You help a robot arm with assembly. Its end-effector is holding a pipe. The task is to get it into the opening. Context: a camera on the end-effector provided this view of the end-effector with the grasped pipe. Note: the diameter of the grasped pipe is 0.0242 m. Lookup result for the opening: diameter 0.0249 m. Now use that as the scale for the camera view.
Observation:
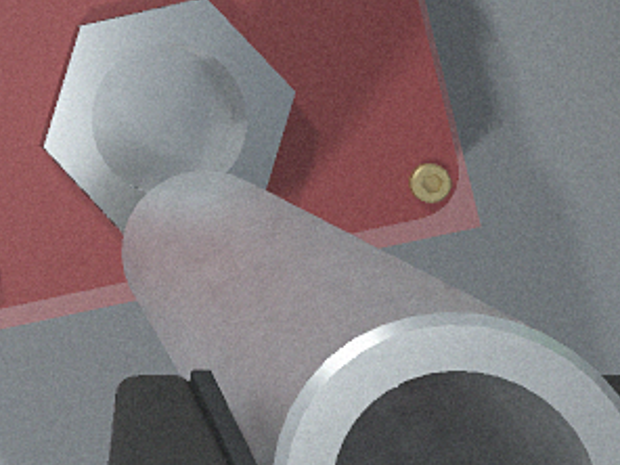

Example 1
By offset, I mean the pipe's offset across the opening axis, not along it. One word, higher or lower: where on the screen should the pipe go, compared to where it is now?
higher

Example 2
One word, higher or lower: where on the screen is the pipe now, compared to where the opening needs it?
lower

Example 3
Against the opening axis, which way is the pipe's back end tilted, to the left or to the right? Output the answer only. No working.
left

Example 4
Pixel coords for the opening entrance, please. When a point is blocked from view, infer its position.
(169, 119)

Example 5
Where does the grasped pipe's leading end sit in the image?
(207, 254)

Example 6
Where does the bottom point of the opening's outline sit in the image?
(170, 196)

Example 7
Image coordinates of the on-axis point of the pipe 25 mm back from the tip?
(232, 278)

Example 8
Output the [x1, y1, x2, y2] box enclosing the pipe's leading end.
[122, 171, 293, 338]

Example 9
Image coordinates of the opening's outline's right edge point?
(247, 119)

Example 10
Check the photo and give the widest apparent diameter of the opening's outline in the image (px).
156

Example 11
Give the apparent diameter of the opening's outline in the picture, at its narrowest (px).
152

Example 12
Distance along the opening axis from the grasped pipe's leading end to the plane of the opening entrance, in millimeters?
Can't tell exactly when looking along the axis: probably 14 to 42 mm. A side view would help.

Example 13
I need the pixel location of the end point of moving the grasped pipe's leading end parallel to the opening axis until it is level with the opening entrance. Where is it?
(169, 232)

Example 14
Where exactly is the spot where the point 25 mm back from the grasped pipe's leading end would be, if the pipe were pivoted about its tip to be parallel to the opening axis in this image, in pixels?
(250, 279)
